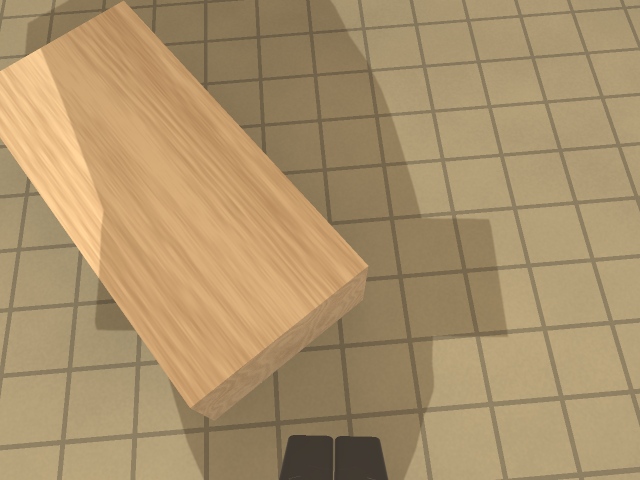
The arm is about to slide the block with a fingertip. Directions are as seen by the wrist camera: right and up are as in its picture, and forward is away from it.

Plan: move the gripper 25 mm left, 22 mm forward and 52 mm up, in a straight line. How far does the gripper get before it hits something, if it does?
About 18 mm

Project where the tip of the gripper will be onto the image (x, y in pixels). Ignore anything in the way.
(226, 222)

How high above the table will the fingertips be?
14 mm
